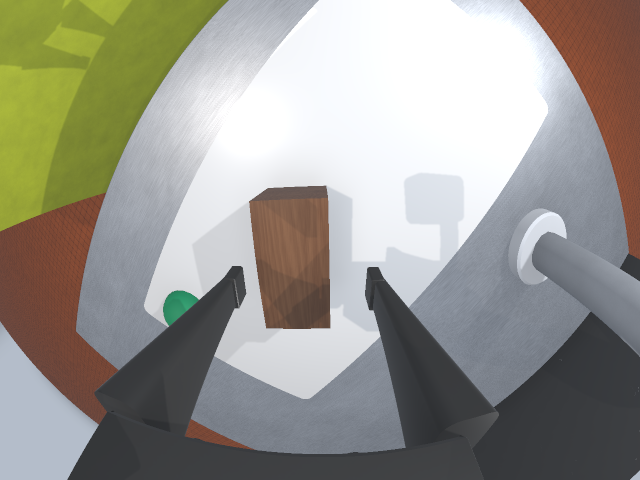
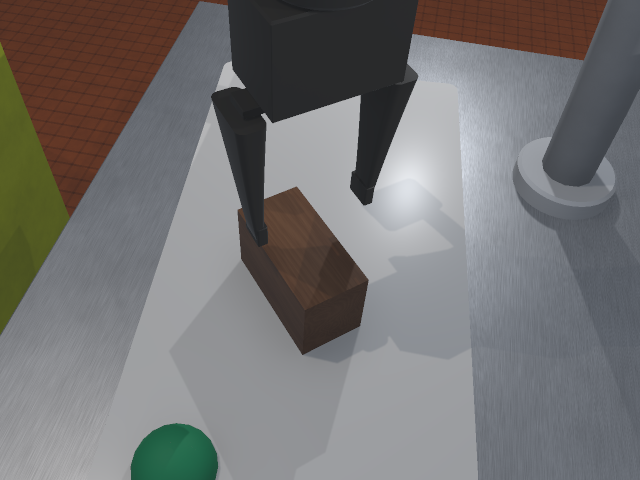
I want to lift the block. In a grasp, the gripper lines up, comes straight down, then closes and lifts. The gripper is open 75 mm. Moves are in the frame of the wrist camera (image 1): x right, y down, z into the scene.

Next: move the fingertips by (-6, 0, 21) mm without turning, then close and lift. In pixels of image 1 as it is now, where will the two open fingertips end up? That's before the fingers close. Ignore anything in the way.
(245, 276) and (352, 277)

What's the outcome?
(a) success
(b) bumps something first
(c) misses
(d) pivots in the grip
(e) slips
c

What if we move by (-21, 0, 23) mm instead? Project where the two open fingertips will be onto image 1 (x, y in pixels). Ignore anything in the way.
(226, 275) and (330, 276)

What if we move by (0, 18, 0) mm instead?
(245, 308) and (365, 310)

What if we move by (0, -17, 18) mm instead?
(251, 252) and (361, 252)

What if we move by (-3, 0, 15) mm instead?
(247, 277) and (358, 278)
